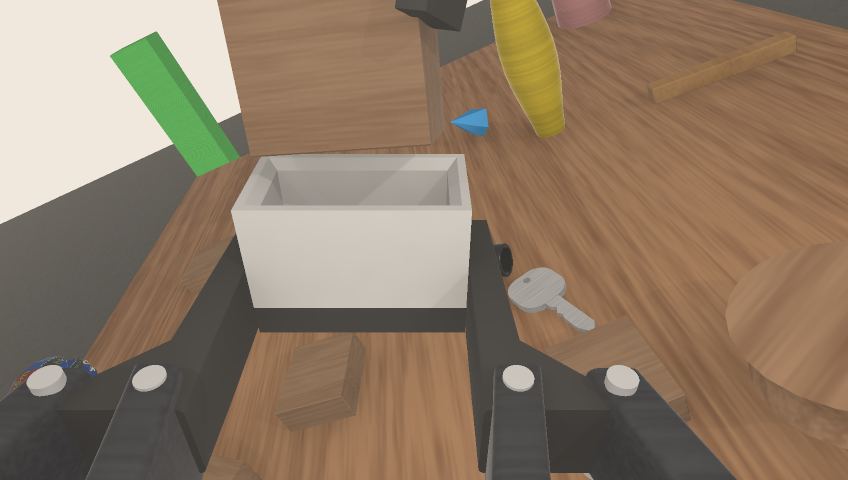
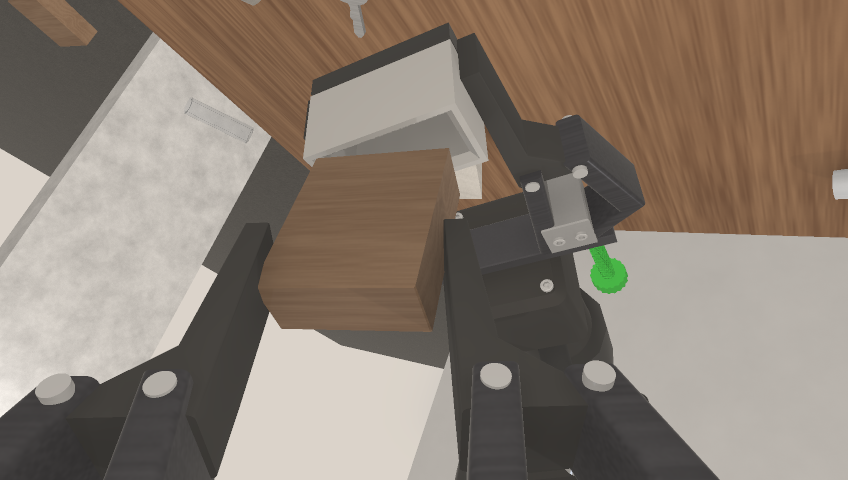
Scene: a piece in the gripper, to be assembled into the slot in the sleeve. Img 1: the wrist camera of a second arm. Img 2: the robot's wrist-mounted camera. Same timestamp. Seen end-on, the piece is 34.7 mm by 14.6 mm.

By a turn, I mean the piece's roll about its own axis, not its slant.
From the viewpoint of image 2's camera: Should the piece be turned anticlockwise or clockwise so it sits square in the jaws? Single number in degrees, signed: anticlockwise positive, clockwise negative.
-13

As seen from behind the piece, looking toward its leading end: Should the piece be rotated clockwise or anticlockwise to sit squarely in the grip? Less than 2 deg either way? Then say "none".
Clockwise

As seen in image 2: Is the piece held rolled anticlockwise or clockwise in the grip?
Anticlockwise

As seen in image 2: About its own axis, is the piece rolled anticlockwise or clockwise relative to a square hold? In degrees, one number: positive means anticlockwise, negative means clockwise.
13
